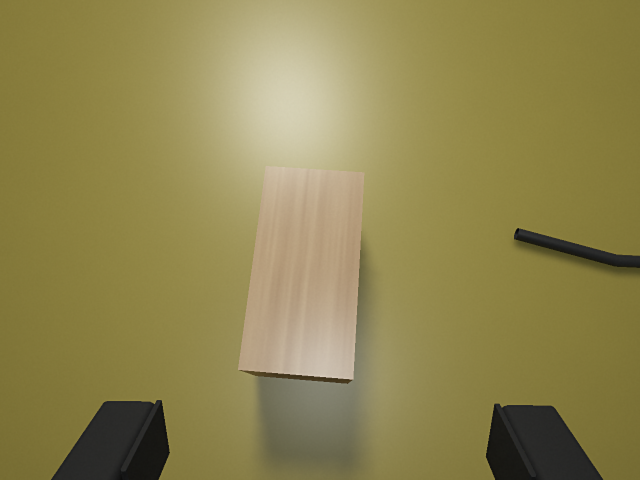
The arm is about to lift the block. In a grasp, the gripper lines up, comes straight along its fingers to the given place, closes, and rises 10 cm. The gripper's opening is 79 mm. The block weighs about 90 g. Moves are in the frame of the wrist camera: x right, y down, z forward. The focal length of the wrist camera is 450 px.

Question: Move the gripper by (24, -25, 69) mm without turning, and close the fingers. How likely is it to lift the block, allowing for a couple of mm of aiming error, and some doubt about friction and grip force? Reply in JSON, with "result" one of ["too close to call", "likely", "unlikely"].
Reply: {"result": "unlikely"}

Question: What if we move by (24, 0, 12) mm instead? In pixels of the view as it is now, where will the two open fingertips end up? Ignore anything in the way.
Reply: (271, 408) and (564, 412)

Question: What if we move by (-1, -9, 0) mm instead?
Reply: (162, 389) and (485, 393)

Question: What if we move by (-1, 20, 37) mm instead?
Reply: (201, 440) and (443, 443)

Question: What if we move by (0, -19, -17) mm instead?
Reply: (139, 367) and (519, 370)

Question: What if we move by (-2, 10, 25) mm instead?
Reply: (188, 424) and (452, 427)

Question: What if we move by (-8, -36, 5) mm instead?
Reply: (143, 279) and (452, 281)

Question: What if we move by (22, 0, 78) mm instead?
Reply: (282, 349) and (471, 350)

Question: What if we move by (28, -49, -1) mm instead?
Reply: (279, 226) and (607, 228)
